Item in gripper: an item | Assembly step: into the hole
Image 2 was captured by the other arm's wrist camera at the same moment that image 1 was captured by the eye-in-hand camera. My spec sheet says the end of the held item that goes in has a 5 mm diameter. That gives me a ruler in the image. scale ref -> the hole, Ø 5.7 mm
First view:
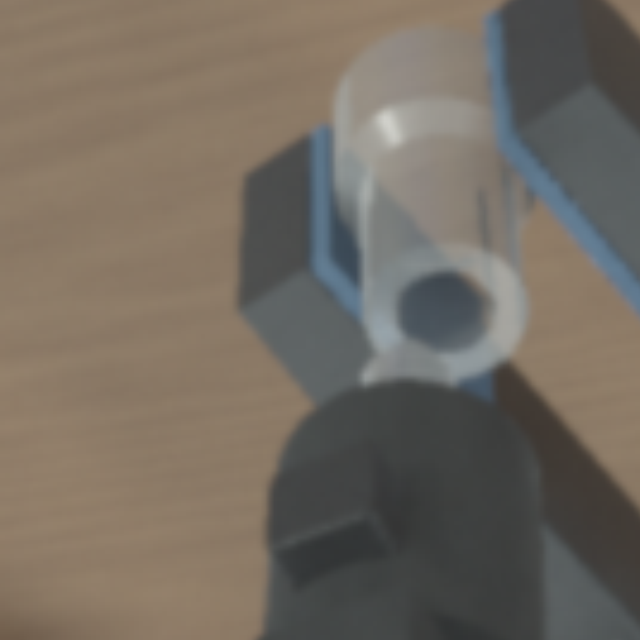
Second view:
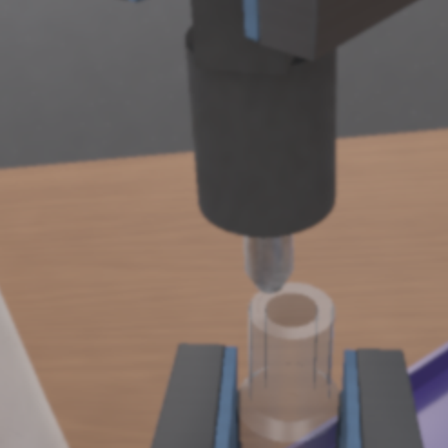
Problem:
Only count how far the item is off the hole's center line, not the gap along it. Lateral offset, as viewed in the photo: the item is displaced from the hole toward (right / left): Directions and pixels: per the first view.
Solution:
Left

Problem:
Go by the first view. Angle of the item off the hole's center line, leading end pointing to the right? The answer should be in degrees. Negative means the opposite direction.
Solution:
2

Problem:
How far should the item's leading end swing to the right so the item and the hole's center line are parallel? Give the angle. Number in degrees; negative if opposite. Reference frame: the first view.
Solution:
-2

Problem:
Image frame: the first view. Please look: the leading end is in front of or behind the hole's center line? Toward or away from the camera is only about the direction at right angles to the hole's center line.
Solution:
Behind
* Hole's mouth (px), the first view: (445, 312)
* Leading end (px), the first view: (408, 359)
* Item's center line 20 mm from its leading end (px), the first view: (405, 600)
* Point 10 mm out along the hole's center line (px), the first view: (453, 419)
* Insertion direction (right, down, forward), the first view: [-0.01, -0.55, 0.84]
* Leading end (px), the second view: (270, 285)
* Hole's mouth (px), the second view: (291, 309)
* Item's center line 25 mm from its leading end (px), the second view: (262, 70)
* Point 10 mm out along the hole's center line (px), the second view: (293, 233)
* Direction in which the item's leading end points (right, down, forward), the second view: [0.02, 0.84, 0.54]
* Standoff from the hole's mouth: 3 mm
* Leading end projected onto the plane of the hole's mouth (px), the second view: (269, 306)
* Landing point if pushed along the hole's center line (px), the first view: (407, 329)
